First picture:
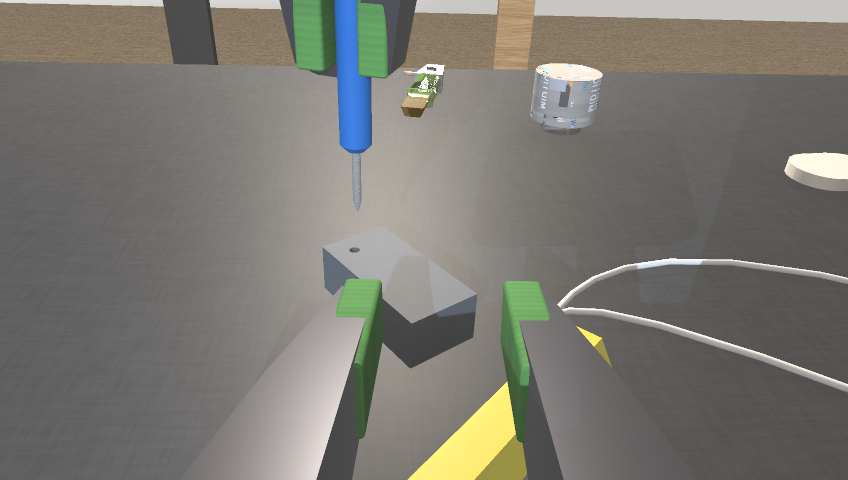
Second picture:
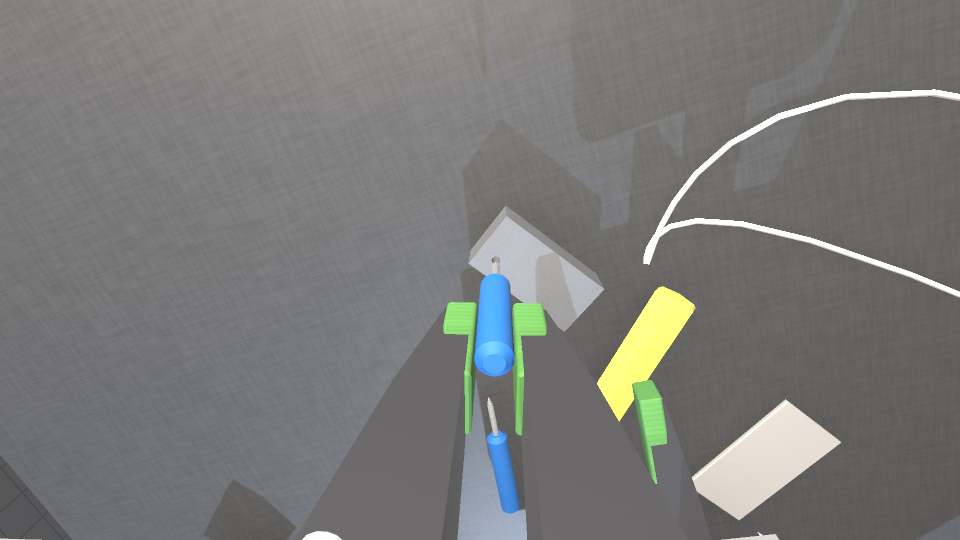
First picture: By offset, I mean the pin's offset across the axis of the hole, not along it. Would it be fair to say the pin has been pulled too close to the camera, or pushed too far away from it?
pushed
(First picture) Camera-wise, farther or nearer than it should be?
Farther
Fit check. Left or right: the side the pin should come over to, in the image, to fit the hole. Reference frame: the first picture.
Left
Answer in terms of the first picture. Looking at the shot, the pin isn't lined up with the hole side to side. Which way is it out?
Right
